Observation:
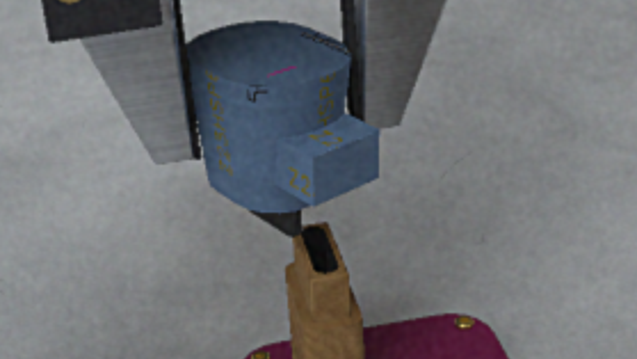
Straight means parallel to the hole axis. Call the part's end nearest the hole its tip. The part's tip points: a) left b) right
a
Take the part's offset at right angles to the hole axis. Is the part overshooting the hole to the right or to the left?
left
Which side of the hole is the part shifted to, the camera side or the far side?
The camera side, 1.5 mm.
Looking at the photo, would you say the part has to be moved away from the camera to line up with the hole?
Yes
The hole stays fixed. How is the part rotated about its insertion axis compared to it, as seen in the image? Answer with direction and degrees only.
counterclockwise 29 degrees
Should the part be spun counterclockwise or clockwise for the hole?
Clockwise
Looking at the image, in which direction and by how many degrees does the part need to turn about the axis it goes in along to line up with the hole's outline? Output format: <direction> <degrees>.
clockwise 29
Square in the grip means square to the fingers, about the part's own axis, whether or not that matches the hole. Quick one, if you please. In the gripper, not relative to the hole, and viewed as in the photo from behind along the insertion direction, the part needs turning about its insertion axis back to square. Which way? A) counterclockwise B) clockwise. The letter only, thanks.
B
